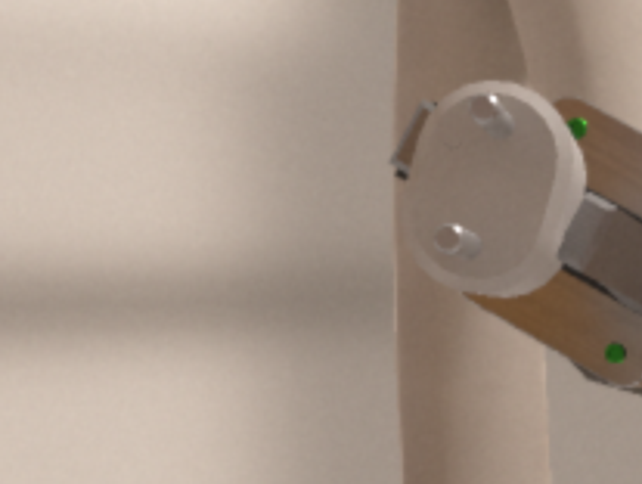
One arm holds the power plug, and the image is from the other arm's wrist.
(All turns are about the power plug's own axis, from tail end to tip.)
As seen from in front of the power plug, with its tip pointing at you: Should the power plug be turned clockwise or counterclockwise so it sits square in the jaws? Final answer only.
Clockwise
